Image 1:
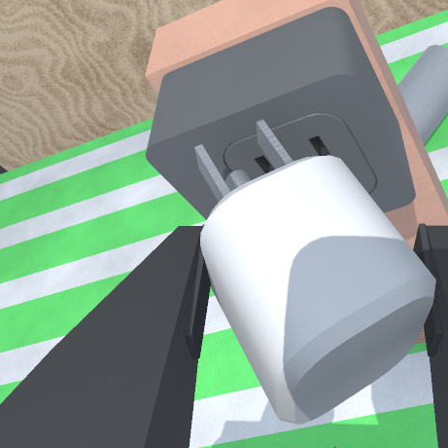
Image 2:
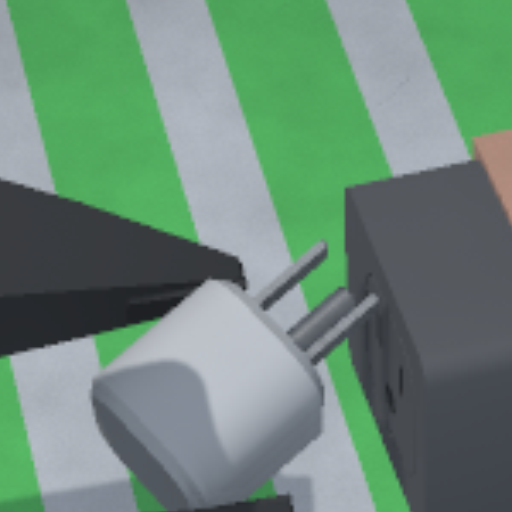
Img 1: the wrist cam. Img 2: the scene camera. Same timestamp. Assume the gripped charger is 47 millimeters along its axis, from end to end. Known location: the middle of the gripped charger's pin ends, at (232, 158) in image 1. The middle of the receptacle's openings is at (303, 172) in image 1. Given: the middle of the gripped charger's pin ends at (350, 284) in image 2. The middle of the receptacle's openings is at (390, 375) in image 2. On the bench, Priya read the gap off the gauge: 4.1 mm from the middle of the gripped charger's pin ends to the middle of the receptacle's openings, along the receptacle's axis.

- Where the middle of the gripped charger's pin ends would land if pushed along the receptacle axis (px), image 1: (233, 144)
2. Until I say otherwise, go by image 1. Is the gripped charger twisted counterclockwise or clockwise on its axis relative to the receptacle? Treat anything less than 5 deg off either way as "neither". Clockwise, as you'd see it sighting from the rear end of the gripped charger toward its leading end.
Clockwise
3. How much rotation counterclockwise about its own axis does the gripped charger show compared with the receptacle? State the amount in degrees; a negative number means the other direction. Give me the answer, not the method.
-24
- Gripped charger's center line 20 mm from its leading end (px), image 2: (262, 360)
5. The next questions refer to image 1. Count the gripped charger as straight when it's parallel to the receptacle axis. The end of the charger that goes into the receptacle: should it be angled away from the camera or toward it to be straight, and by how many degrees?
Away from the camera, 4°
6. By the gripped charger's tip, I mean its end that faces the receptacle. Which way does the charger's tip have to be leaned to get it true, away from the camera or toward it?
Away
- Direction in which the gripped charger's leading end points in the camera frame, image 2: [0.74, -0.64, 0.19]
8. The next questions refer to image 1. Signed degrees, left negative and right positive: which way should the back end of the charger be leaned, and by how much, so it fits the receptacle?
-28°
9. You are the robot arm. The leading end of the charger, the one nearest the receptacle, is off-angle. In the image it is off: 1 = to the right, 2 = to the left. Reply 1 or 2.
2
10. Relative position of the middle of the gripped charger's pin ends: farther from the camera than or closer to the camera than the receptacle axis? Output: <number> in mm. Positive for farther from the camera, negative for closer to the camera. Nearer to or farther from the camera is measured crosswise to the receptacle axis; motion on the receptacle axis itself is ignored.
-8.7
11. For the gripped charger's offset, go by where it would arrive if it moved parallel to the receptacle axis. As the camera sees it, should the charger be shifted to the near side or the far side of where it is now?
the far side
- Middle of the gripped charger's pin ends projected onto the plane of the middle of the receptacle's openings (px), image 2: (374, 279)
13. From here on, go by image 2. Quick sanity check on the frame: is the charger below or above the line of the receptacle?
Above
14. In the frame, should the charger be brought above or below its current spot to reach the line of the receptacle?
Below
